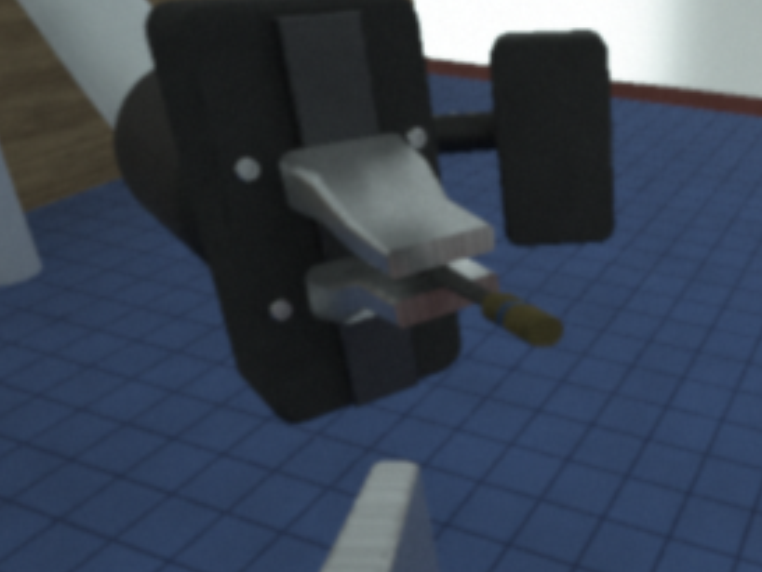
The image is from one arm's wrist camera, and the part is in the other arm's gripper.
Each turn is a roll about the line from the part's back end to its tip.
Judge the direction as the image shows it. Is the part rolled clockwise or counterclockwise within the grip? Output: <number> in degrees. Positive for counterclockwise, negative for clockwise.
-19

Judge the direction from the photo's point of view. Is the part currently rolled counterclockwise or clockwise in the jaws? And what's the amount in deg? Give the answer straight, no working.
19° clockwise

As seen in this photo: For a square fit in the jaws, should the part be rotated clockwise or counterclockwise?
Counterclockwise
